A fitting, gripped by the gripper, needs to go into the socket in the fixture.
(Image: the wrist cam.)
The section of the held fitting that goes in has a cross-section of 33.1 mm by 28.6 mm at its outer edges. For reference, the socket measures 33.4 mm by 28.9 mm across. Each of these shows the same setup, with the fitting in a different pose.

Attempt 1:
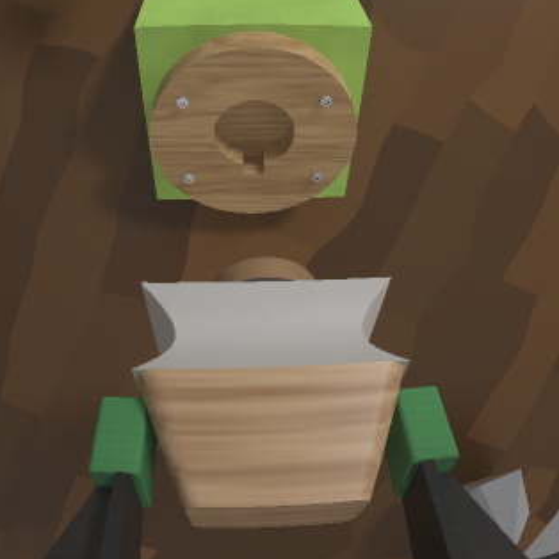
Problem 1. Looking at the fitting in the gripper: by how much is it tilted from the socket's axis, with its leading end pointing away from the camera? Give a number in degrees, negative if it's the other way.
0
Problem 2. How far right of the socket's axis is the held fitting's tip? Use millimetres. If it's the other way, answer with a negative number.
0.0
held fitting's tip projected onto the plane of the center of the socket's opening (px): (254, 134)

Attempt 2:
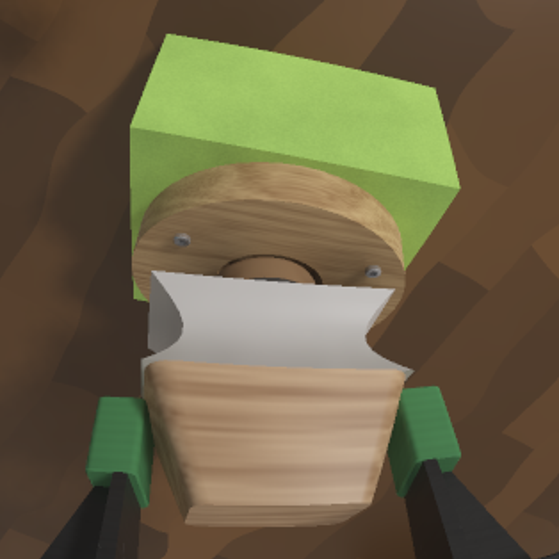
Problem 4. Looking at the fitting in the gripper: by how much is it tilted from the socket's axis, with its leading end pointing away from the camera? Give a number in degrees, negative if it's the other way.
5
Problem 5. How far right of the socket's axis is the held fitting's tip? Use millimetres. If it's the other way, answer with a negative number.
-1.8
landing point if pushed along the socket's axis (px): (262, 282)

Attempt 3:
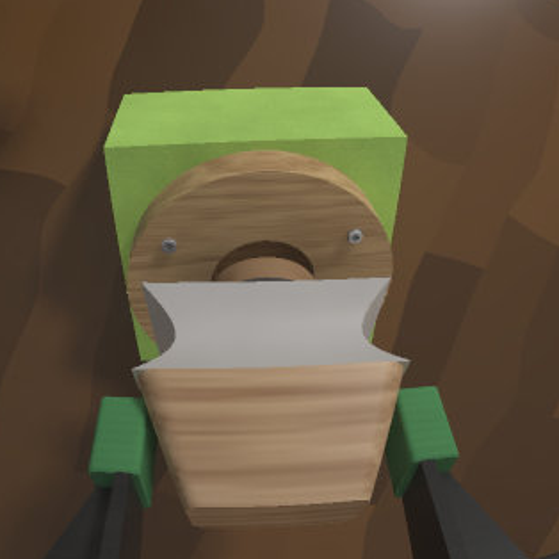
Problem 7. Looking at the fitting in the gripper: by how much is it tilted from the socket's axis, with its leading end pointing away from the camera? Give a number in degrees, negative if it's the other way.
-13
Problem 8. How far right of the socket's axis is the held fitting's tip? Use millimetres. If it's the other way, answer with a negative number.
-0.2
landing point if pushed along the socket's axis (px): (261, 276)

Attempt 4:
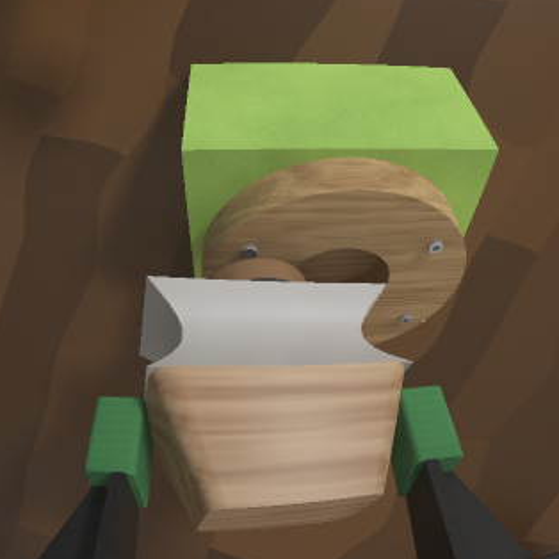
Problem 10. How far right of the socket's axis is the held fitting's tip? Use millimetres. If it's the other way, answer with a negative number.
-23.2
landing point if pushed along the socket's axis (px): (252, 281)

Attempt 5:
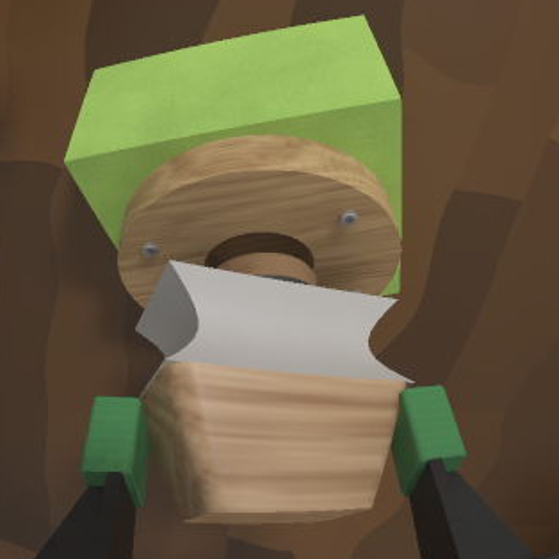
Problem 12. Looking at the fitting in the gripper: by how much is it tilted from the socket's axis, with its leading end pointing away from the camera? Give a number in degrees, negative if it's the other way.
-3
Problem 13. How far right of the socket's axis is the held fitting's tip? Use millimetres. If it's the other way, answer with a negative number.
0.4
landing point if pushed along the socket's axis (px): (260, 272)

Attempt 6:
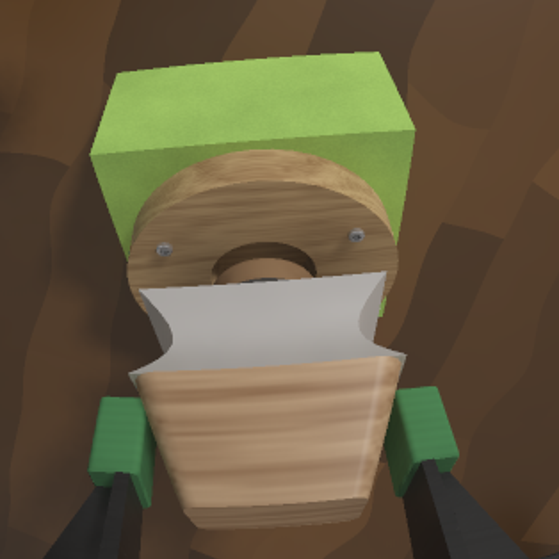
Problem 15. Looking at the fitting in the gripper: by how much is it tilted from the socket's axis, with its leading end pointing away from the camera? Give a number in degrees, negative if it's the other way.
0
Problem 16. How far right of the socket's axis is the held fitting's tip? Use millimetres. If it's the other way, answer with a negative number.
-0.1
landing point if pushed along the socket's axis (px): (263, 277)

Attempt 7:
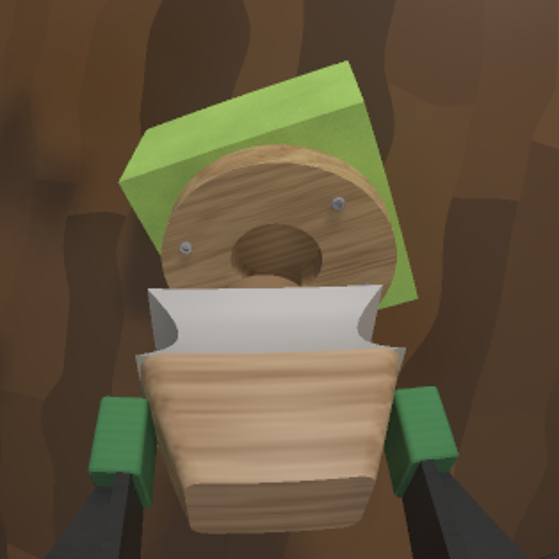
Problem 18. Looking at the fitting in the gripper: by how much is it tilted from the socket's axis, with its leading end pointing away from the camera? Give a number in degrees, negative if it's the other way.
2
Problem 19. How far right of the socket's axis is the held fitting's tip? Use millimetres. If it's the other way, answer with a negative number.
-3.6
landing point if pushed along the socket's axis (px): (265, 259)

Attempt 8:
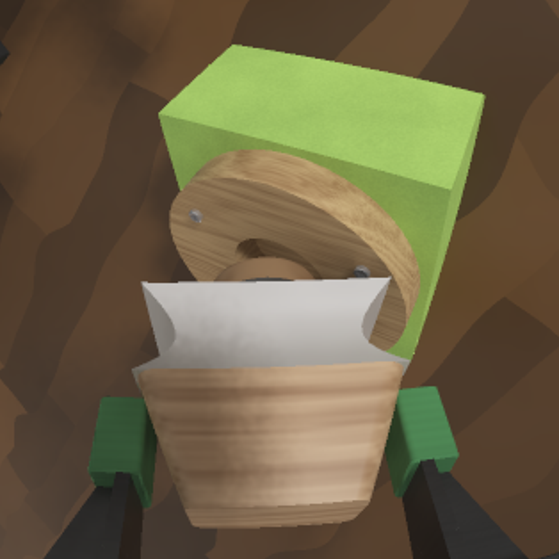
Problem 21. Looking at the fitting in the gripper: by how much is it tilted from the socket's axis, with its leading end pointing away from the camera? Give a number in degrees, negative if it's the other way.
14
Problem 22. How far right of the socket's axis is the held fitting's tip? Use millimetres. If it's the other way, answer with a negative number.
-1.6
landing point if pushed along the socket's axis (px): (278, 266)
